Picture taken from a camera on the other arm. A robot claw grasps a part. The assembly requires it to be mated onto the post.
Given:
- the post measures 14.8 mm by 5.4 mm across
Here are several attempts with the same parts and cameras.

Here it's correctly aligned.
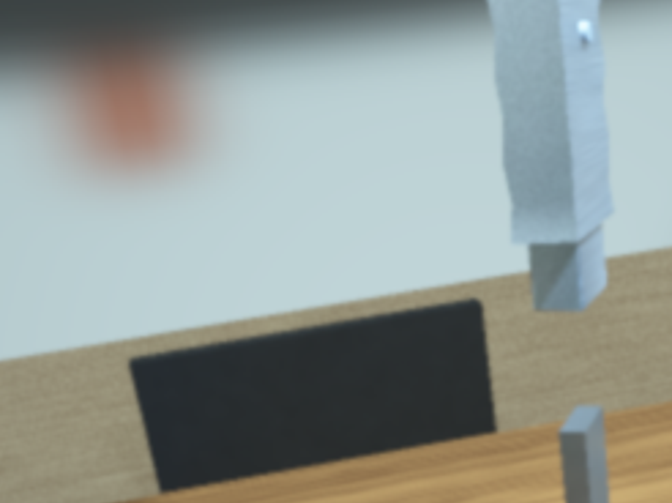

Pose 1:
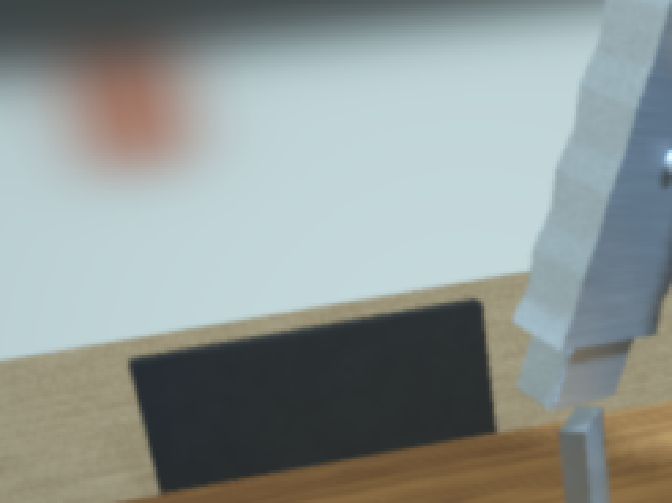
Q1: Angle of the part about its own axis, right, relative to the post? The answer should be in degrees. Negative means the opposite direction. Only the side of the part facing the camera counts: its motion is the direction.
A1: -26
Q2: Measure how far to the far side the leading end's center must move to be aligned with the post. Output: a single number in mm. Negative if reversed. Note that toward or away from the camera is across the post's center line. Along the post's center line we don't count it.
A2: 7
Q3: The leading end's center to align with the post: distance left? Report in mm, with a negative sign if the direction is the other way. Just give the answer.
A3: -3
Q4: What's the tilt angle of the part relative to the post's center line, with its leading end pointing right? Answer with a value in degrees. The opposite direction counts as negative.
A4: -21
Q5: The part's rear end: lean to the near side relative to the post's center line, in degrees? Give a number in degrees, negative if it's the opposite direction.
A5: 6
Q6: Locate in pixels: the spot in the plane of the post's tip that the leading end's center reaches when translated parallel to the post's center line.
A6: (569,431)

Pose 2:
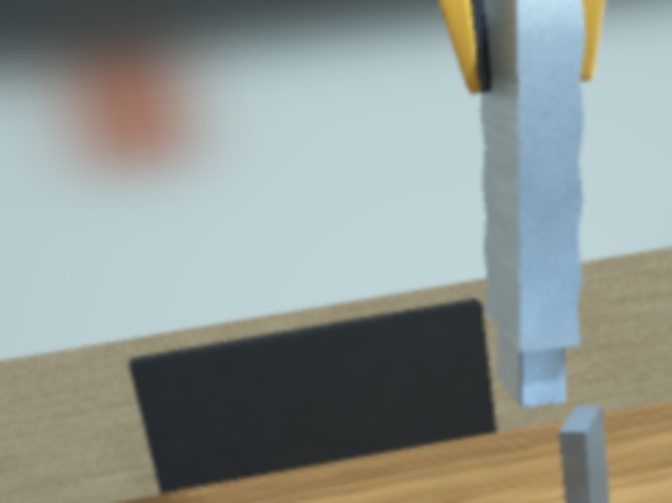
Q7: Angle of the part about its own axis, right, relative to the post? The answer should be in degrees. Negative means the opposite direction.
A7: 34
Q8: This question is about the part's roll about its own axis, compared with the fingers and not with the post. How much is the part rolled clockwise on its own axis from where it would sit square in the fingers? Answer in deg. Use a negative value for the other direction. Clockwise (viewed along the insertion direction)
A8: -26
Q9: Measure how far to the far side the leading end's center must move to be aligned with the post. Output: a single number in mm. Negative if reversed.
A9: -12
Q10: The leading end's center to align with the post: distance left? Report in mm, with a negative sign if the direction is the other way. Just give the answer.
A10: -10
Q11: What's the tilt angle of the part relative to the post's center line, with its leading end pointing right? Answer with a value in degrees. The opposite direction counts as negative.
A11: -5
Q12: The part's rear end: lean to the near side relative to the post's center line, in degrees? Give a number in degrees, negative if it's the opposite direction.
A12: 2
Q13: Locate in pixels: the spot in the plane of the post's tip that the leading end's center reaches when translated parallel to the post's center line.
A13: (531,402)

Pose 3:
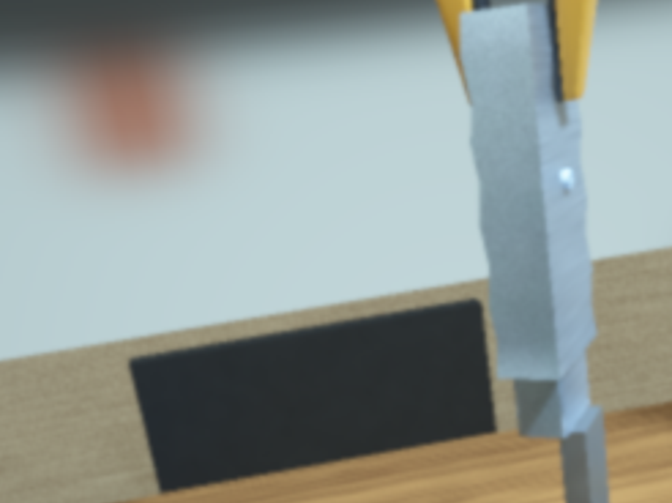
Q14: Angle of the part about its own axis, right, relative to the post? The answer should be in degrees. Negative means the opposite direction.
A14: 0
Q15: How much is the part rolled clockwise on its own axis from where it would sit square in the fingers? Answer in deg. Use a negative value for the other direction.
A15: 0
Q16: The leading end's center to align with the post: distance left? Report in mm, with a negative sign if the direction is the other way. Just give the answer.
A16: -5
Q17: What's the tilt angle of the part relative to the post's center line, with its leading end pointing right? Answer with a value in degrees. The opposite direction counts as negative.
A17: 0
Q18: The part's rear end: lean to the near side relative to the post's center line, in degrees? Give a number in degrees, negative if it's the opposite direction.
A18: 0
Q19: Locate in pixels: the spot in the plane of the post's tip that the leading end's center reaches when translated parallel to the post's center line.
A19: (555,421)

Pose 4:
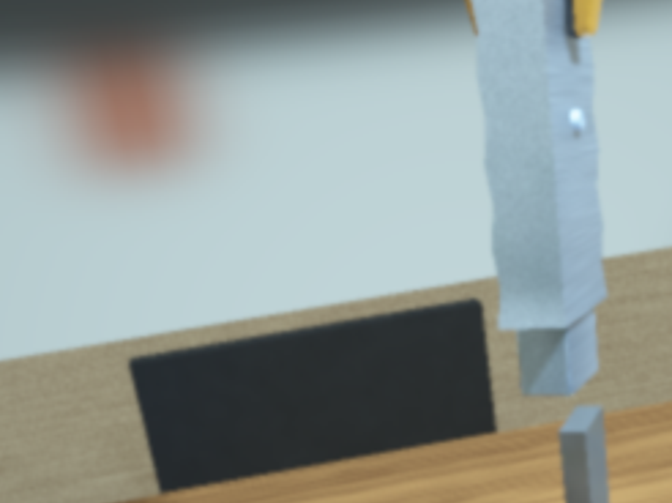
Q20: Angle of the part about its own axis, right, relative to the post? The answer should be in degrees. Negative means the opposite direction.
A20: -1
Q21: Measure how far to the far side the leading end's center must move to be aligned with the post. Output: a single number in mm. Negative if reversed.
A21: 8
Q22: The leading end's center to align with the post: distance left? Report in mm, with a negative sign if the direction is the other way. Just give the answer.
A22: -3
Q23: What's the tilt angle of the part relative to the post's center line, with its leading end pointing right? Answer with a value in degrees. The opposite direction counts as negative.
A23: -1
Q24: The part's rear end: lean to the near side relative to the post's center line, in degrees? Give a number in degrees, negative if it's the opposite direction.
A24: -4
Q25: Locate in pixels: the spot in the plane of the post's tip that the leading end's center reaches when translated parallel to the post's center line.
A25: (565,434)

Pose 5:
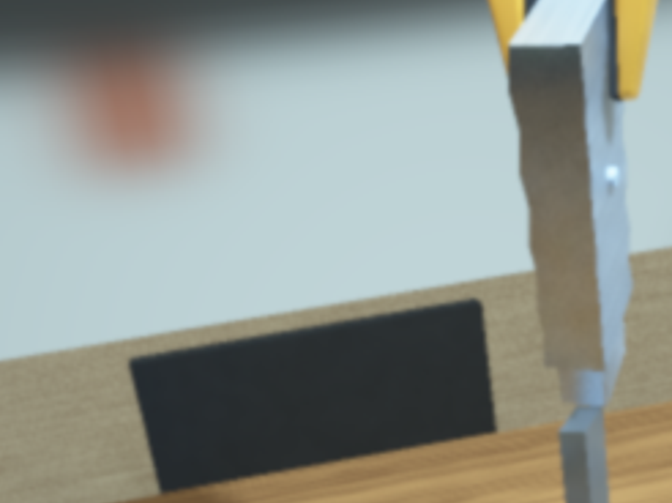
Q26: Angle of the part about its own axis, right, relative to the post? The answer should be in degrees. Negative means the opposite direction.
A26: 0
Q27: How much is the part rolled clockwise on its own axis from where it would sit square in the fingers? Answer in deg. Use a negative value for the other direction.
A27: 1
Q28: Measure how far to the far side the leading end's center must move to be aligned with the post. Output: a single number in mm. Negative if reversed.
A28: -15
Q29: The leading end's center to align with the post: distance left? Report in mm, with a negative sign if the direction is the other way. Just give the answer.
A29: 3
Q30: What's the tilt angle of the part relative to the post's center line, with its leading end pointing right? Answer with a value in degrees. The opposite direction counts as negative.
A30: 1
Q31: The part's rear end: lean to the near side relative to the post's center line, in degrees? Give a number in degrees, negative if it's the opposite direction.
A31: 22
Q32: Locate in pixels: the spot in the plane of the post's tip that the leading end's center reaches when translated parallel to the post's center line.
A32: (595,392)

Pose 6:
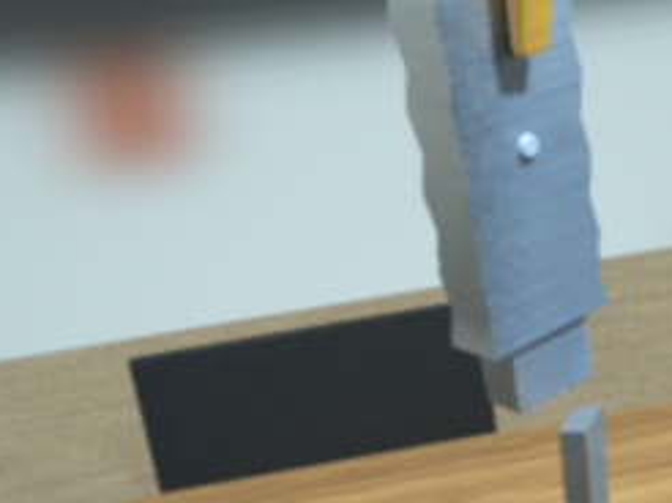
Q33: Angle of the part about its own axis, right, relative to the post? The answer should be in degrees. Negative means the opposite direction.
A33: -32
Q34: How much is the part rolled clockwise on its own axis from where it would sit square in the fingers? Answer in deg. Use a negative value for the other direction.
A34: 0
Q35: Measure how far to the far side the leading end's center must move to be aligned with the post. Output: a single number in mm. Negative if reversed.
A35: 6
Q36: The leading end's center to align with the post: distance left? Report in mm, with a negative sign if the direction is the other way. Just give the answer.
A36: -7
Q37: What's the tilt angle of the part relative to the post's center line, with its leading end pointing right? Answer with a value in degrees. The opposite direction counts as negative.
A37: 3
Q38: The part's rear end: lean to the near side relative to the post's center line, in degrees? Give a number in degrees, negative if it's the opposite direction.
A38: 8
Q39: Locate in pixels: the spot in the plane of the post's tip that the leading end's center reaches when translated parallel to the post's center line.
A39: (545,433)

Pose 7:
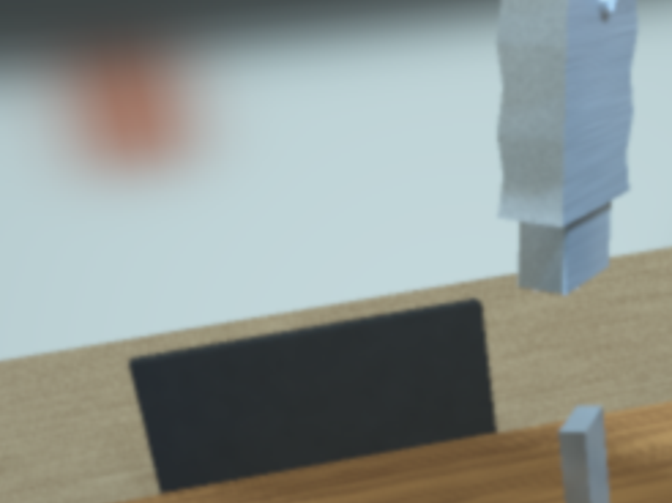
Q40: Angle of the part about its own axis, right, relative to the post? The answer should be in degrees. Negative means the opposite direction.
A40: -11
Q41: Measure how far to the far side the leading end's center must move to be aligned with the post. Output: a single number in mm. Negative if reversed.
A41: 6
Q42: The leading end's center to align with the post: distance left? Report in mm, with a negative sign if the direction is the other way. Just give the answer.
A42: -1
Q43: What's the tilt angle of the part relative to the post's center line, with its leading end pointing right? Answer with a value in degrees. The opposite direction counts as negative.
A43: -6
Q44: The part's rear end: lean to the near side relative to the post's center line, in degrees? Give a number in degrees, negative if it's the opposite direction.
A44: 6
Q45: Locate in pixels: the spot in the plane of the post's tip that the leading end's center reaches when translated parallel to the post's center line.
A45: (577,429)
